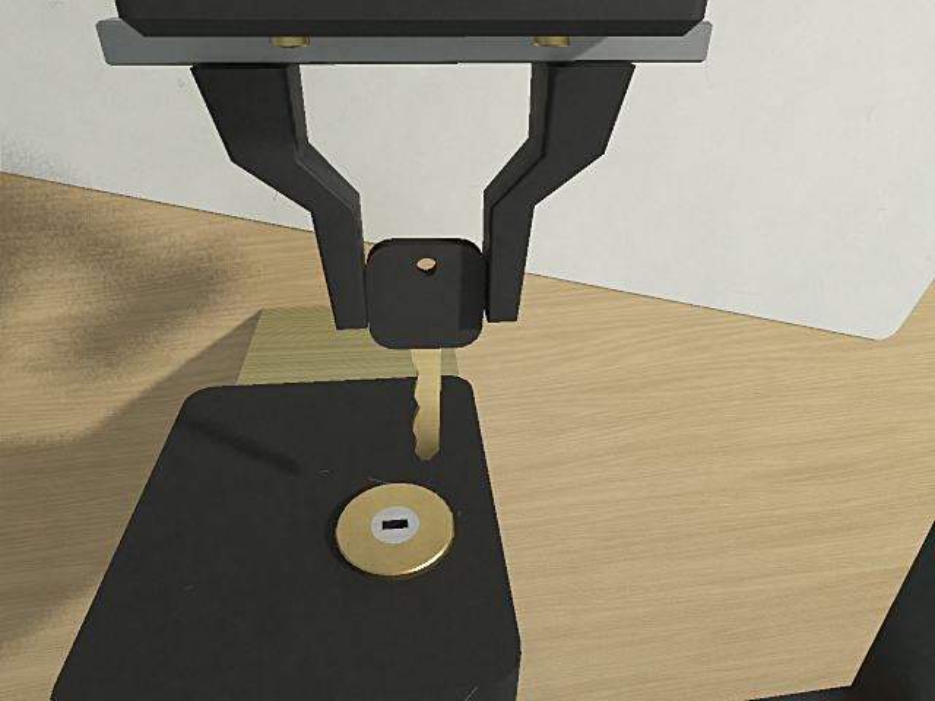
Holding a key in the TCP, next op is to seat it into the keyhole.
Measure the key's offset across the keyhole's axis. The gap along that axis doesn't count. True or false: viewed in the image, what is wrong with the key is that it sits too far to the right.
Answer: True
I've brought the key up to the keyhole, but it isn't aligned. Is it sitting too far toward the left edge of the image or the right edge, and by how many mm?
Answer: The right edge, 8.2 mm
